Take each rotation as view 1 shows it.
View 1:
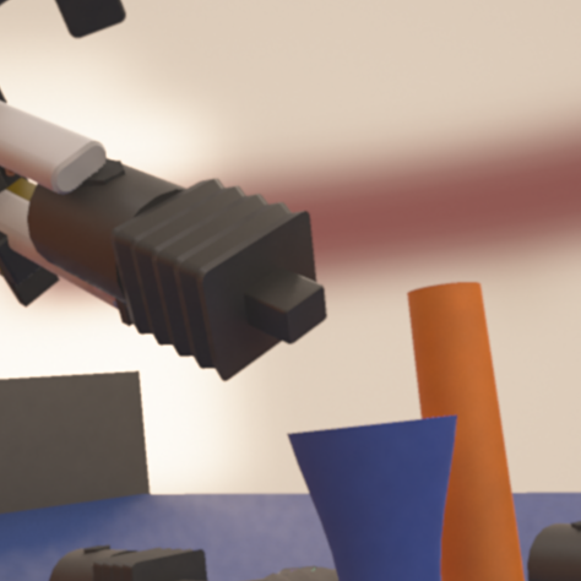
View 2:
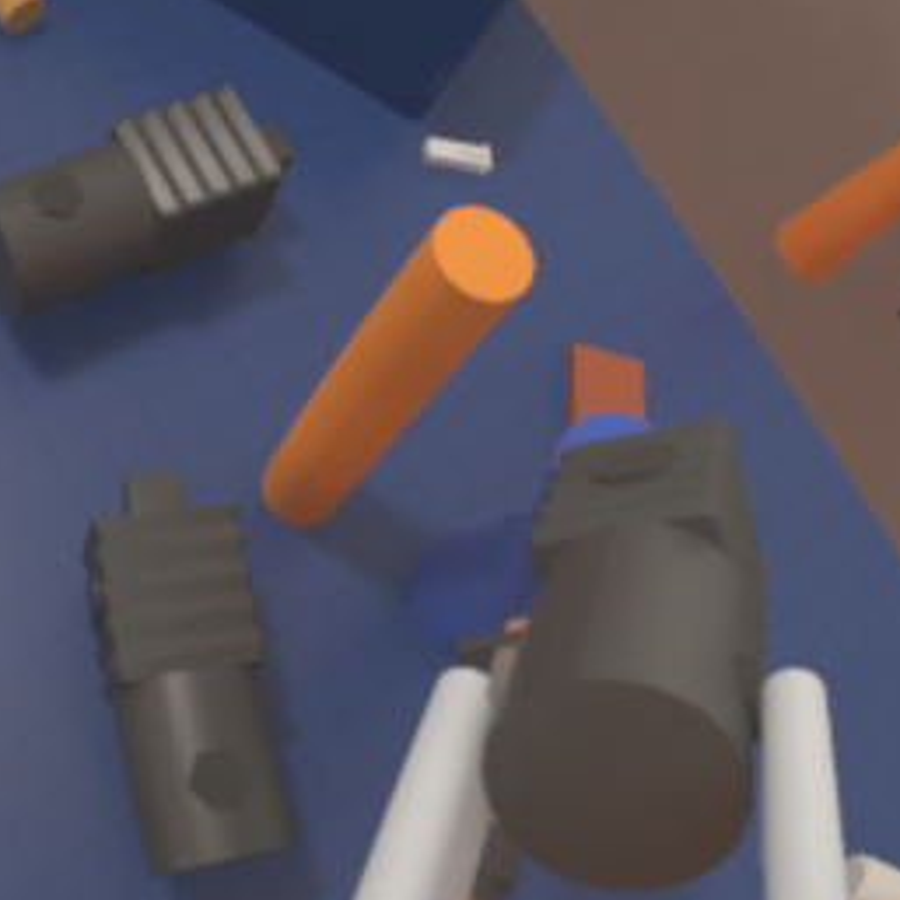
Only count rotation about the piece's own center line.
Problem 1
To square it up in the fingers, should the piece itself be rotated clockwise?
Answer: no
